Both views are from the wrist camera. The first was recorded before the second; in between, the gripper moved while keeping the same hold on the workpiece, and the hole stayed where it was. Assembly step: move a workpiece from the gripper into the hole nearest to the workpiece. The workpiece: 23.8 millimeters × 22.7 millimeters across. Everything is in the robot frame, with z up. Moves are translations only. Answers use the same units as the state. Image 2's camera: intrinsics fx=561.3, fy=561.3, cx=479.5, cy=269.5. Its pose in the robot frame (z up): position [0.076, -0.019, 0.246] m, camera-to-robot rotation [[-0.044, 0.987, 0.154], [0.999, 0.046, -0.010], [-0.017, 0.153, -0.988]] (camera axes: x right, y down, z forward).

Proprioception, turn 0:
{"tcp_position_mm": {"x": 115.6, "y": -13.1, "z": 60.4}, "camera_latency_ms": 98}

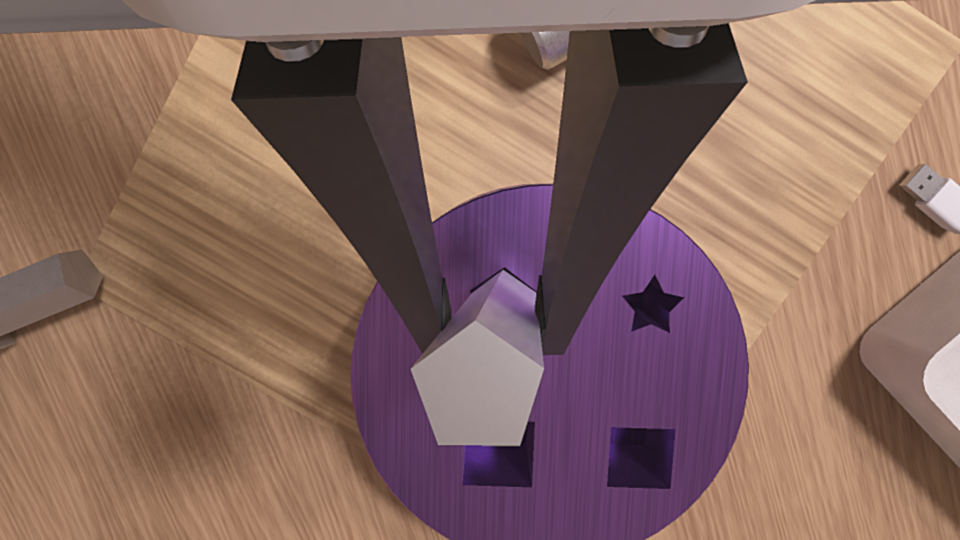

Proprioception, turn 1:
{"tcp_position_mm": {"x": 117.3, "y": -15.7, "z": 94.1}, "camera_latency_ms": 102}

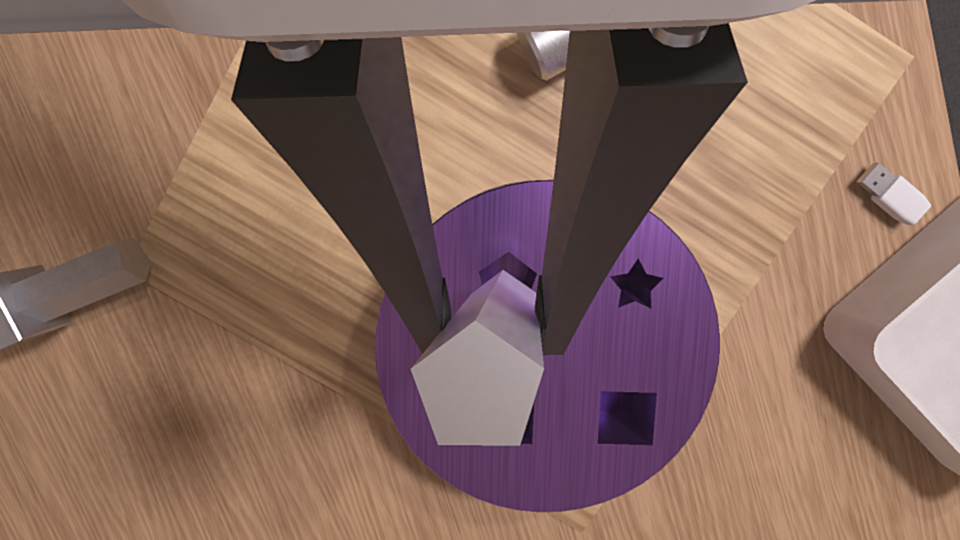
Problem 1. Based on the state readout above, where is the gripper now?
{"x": 117.3, "y": -15.7, "z": 94.1}
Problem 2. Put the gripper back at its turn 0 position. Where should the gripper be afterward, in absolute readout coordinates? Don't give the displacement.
{"x": 115.6, "y": -13.1, "z": 60.4}
